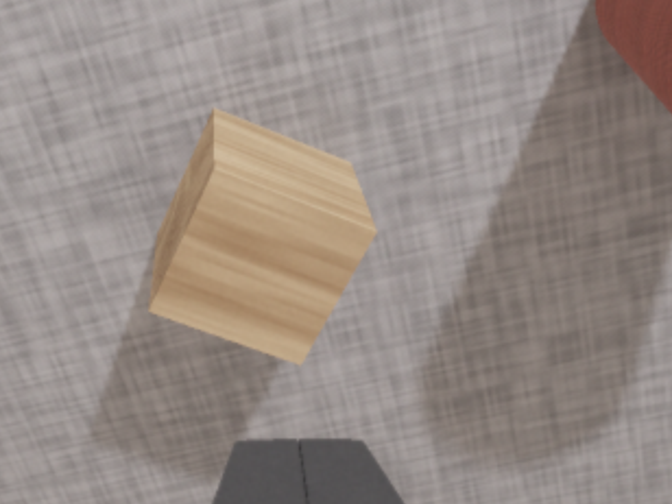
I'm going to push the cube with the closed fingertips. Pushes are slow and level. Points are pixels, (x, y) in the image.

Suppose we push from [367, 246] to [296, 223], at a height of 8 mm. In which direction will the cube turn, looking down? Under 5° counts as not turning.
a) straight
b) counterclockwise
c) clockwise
a
